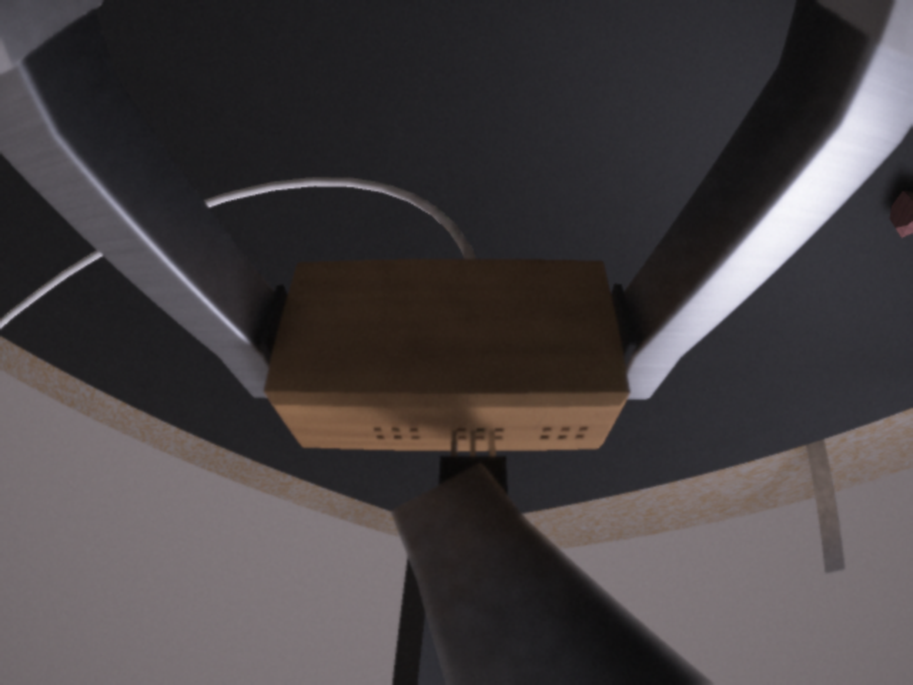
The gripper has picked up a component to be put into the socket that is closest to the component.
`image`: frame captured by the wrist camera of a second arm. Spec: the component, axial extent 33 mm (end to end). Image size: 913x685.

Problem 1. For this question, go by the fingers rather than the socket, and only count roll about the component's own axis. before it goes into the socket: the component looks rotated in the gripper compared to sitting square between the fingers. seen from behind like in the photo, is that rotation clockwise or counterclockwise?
clockwise
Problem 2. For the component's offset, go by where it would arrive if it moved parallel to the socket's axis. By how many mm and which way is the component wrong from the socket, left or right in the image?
1.3 mm left
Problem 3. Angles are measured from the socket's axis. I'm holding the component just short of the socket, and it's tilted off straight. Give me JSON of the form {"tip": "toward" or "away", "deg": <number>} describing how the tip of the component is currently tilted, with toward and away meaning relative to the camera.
{"tip": "away", "deg": 15.2}
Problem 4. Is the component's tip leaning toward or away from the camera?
It's leaning away from the camera.
